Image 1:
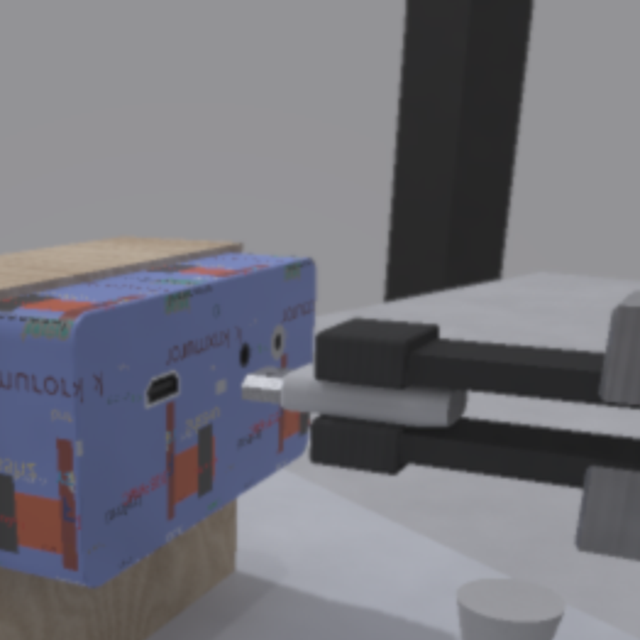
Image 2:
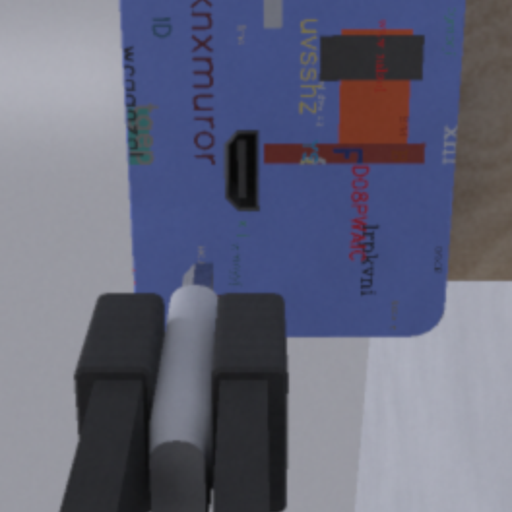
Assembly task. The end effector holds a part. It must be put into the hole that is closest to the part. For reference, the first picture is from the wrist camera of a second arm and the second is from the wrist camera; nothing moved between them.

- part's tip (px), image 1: [255, 381]
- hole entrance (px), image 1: [163, 387]
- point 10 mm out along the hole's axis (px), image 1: [201, 392]
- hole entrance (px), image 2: [241, 171]
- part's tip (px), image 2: [199, 302]
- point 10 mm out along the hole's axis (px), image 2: [240, 194]
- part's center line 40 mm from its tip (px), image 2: [179, 482]
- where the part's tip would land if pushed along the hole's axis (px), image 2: [207, 222]
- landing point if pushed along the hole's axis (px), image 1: [139, 367]
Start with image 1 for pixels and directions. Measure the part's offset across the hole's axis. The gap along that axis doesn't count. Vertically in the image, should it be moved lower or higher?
Lower
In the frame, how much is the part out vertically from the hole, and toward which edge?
3.7 mm, toward the top edge
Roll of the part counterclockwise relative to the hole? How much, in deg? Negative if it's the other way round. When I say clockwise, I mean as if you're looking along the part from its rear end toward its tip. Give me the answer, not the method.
-0.3
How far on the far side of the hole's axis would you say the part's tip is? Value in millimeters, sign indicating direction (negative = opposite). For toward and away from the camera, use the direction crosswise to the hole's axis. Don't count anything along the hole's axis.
-11.5
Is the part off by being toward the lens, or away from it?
Toward the lens, 11.5 mm.
